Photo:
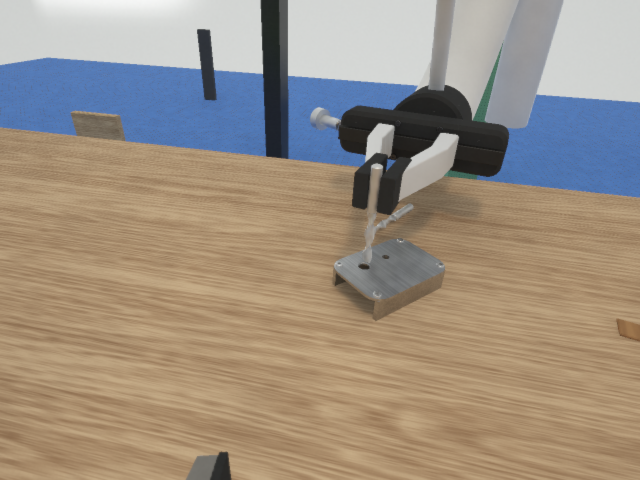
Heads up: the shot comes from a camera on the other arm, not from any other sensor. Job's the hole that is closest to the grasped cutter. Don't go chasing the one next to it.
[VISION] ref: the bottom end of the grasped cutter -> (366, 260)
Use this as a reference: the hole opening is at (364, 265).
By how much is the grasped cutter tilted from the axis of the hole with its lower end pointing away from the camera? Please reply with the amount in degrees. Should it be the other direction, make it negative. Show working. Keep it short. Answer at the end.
Lower end at (366, 260)
50 mm back along its center line: (374, 194)
If it were straight, that would be at (374, 192)
The difference has a component of 1.5 px nearer to the camera
At about 0.68 px/mm, that's 1.5 / 0.68 = 2.2 mm
Its tail end leans asin(2.2 / 50) = 3° that way, so its lower end points further from the camera
So: 3
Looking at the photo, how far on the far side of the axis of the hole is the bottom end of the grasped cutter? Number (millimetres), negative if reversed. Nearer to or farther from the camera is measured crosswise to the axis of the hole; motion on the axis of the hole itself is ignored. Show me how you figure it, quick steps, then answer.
Lower end at (366, 260), hole at (364, 265)
Gap along the axis ≈ 1.9 mm
Pushed straight in, it lands at (366, 262)
Its miss has a component of 3.4 px further from the camera
Scale that way ≈ 0.84 px/mm
Offset = 3.4 / 0.84 = 4.0 mm
So: 4.0
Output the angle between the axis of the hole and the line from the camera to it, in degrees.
55°
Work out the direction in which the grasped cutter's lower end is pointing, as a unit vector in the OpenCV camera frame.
[-0.03, 0.83, 0.56]
